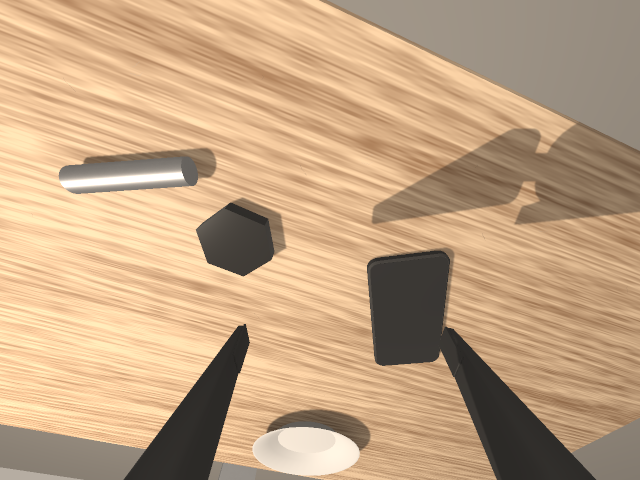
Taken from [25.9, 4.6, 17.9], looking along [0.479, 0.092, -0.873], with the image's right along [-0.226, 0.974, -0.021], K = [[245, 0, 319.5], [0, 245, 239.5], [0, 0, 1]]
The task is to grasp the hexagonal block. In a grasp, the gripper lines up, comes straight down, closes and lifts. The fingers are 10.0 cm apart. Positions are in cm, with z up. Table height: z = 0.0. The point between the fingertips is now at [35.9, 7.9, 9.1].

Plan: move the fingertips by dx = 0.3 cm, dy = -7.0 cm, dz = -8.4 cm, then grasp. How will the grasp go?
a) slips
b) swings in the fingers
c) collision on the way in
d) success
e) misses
d

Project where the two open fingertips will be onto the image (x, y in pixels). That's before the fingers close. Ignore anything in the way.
[190, 235] and [314, 235]

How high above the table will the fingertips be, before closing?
0.7 cm

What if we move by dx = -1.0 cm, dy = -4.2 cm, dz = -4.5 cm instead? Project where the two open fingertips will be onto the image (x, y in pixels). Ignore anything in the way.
[204, 254] and [359, 255]

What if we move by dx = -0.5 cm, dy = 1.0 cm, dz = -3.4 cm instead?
[278, 287] and [437, 288]

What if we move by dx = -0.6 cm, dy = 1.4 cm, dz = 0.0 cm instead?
[275, 329] and [472, 332]

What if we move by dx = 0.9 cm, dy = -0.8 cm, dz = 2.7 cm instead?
[211, 393] and [440, 398]
